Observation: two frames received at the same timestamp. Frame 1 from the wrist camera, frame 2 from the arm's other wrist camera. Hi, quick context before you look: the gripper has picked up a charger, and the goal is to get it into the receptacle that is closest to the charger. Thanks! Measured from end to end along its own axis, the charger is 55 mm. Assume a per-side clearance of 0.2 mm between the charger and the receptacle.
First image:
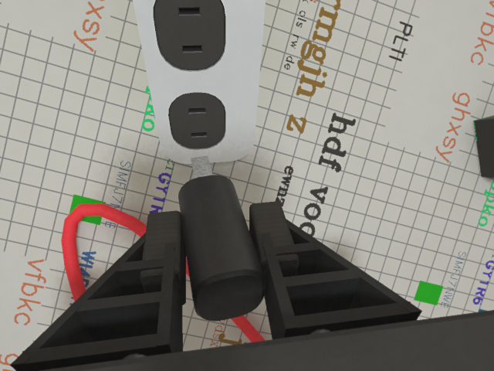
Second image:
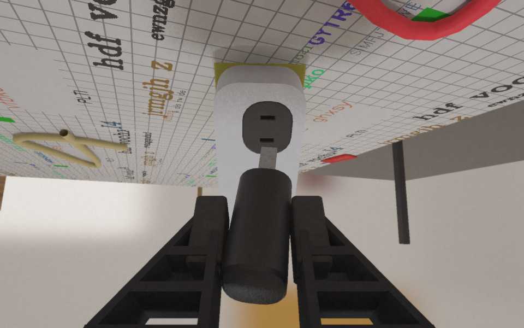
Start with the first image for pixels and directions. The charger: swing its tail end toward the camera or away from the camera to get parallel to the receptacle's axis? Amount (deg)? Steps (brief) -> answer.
Tip at (200, 171)
50 mm back along its center line: (226, 283)
If it were straight, that would be at (208, 294)
The difference has a component of 7.7 px toward the camera
At about 1.63 px/mm, that's 7.7 / 1.63 = 4.7 mm
Its tail end leans asin(4.7 / 50) = 5° that way, so its tip points away from the camera
Final answer: away, 5°

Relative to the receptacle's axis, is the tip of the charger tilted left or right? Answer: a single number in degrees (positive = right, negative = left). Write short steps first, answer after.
Tip at (200, 171)
50 mm back along its center line: (226, 283)
If it were straight, that would be at (208, 294)
The difference has a component of 19.0 px right
At about 3.6 px/mm, that's 19.0 / 3.6 = 5.3 mm
Its tail end leans asin(5.3 / 50) = 6° that way, so its tip points left
Final answer: -6

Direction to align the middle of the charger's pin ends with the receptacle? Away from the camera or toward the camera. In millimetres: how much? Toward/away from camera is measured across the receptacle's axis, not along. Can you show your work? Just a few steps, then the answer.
The first image: tip at (200, 171), receptacle at (198, 123)
The second image: tip at (269, 159), receptacle at (267, 129)
Let g be the gap along the axis, d the offset away from the first image's camera, and s the offset to the right in the first image
s ≈ -0.1 mm
In the first image it looks 18.0 mm out along the axis: 0.59 g + 0.81 d = 18.0
In the second image it looks 12.5 mm out along the axis: 0.53 g - 0.85 d - 0.08 s = 12.5
Solving: g = 27.3 mm, d = 2.3 mm
Final answer: toward, 2.3 mm
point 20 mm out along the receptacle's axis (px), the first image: (199, 153)
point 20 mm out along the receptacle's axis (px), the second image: (268, 153)
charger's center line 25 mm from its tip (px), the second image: (263, 207)
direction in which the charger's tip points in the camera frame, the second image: [0.11, -0.68, 0.72]
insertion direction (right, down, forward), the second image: [0.00, -0.62, 0.79]
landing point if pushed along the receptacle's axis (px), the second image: (267, 125)
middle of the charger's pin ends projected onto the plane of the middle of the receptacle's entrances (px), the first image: (198, 127)

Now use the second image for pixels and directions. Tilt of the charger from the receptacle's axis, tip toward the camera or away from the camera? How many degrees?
toward, 5°
